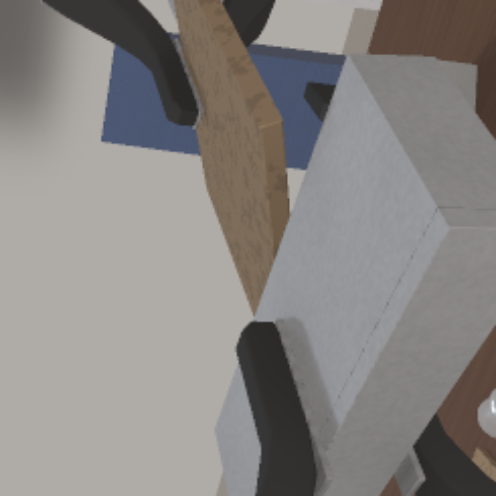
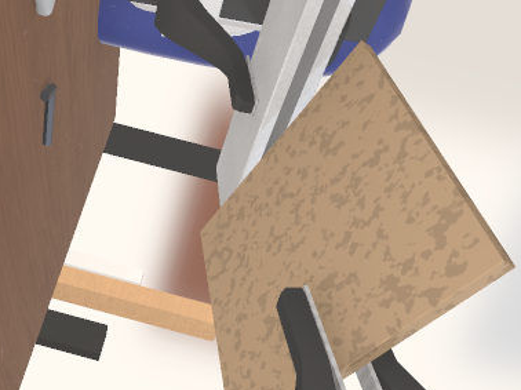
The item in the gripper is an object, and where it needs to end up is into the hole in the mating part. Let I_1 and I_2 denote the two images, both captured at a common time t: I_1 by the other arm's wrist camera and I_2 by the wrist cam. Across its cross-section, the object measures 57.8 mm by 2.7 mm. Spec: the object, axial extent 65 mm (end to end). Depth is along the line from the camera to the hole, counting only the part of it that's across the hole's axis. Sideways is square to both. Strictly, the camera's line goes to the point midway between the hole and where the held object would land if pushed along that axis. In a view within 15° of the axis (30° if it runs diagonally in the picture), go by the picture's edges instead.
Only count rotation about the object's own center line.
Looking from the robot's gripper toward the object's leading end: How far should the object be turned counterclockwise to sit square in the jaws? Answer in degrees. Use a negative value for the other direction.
27

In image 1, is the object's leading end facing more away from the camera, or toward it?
Toward
